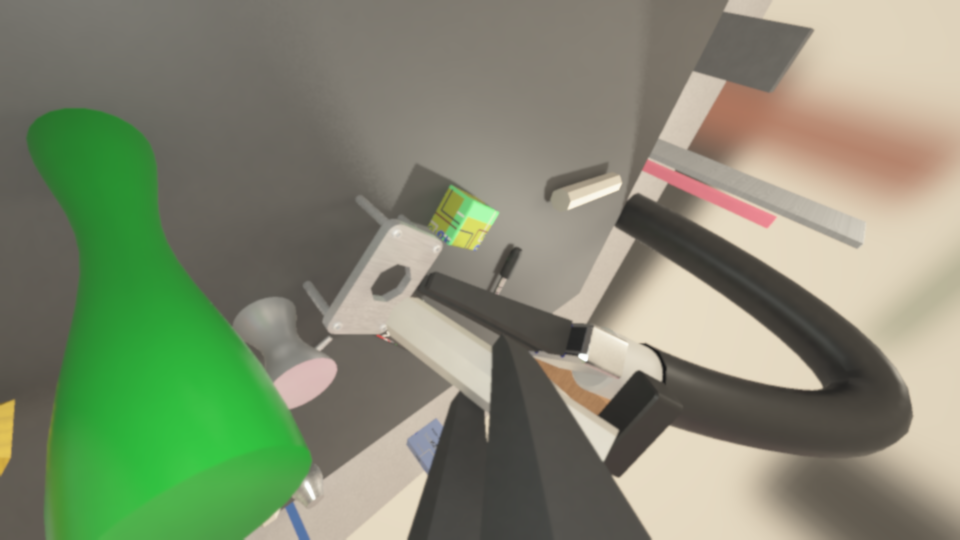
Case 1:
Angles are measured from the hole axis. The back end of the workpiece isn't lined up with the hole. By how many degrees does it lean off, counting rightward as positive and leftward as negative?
+9.8°

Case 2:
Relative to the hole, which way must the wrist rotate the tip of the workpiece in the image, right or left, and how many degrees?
Right, 9.8 degrees

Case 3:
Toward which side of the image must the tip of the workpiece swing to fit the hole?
Right

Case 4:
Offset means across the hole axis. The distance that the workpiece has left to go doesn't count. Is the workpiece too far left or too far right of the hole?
left

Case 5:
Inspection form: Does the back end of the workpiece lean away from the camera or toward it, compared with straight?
The back end leans 4.2° toward the camera.

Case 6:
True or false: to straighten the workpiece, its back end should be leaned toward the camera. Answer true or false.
false
